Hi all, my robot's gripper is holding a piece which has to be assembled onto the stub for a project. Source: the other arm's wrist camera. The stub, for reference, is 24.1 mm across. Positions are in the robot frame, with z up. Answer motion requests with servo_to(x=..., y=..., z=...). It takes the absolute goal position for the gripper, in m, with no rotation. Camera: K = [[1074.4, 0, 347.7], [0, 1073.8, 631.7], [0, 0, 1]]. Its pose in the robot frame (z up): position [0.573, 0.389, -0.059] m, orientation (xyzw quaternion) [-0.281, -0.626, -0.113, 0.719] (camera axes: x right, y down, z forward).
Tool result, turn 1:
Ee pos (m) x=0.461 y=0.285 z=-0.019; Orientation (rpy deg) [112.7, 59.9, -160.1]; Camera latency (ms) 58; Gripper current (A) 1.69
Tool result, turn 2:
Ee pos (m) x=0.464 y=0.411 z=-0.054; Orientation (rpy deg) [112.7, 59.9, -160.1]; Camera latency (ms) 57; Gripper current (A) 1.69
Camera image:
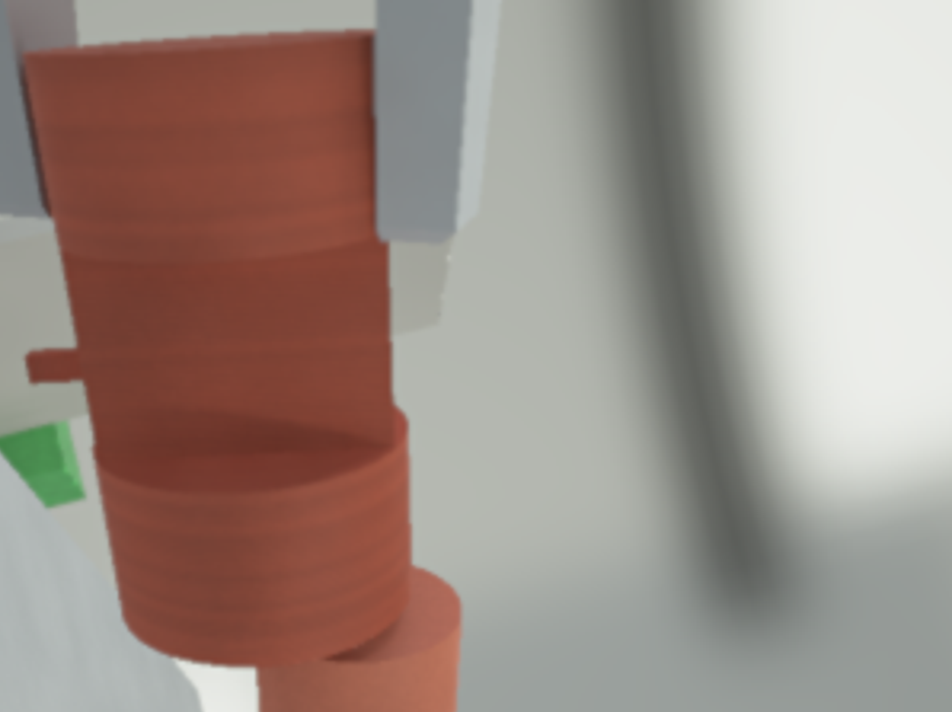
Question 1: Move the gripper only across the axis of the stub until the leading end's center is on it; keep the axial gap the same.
servo_to(x=0.467, y=0.413, z=-0.044)
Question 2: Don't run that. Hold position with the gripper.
servo_to(x=0.464, y=0.411, z=-0.054)
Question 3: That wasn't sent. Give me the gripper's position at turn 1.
x=0.461 y=0.285 z=-0.019
